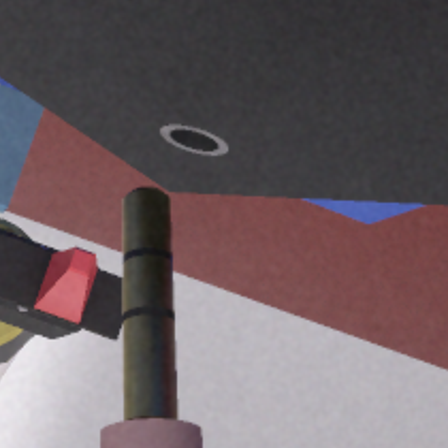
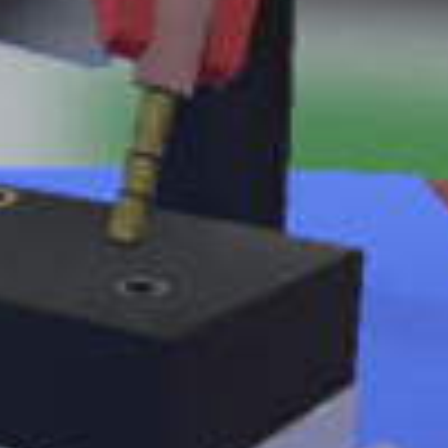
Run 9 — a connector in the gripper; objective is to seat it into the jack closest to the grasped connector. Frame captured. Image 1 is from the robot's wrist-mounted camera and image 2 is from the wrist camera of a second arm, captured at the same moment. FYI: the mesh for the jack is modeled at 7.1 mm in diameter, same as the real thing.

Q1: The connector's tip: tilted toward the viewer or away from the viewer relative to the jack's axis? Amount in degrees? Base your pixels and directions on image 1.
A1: 12 degrees away

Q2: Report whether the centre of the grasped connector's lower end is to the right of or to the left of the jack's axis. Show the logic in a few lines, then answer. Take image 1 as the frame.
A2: Tip at [146, 194], jack at [194, 140]
Gap along the axis ≈ 8.9 mm
Pushed straight in, it lands at [164, 133]
Its miss has a component of 30.1 px to the left
Scale that way ≈ 7.31 px/mm
Offset = 30.1 / 7.31 = 4.1 mm
So: left

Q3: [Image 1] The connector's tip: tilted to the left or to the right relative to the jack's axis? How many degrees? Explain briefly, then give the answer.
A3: Tip at [146, 194]
30 mm back along its center line: [151, 431]
If it were straight, that would be at [76, 427]
The difference has a component of 71.9 px to the right
At about 8.57 px/mm, that's 71.9 / 8.57 = 8.4 mm
Its tail end leans asin(8.4 / 30) = 16° that way, so its tip points to the left
So: 16 degrees left
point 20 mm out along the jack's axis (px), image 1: [153, 282]
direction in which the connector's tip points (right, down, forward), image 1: [-0.02, -0.81, 0.59]
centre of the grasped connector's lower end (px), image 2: [122, 244]
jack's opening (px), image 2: [141, 287]
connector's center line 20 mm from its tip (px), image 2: [147, 141]
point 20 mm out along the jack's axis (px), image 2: [143, 184]
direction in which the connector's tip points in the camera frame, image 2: [-0.24, 0.96, 0.15]
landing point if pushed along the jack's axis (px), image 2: [121, 290]
